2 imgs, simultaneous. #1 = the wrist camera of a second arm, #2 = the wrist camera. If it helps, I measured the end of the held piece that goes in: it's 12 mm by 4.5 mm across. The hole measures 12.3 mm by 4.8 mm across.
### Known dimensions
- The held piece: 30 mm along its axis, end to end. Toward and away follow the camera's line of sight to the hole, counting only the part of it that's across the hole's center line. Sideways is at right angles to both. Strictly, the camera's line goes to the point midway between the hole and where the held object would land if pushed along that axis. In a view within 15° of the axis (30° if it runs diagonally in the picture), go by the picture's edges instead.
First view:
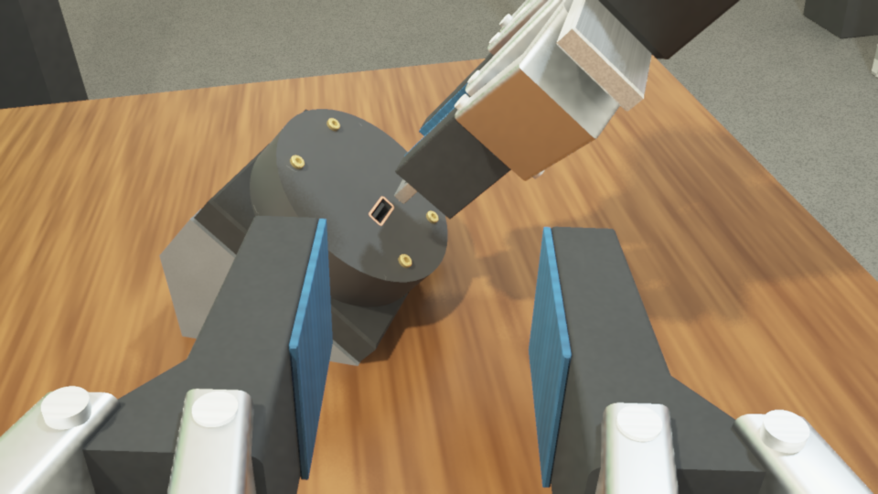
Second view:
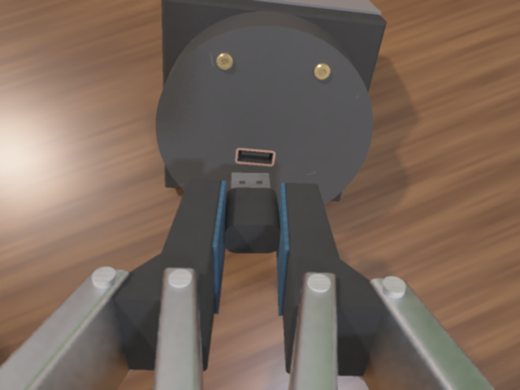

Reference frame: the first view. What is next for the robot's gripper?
Twist the held piece 4° clockwise, as seen from its back end. Shift the held piece 1.7 mm away from the camera. Then guide it straight in.
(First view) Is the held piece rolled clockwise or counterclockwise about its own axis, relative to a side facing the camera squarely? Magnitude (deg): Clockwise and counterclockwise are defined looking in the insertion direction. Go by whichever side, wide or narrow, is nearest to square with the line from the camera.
Counterclockwise, 11°
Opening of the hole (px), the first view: (381, 210)
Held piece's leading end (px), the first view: (403, 191)
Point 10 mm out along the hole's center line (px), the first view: (398, 195)
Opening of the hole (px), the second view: (255, 157)
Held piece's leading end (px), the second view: (250, 178)
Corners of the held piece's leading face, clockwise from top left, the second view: (231, 172), (269, 172), (268, 184), (231, 184)
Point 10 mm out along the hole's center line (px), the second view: (255, 172)
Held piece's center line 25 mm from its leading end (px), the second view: (252, 228)
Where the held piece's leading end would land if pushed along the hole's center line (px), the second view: (250, 156)
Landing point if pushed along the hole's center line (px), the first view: (379, 213)
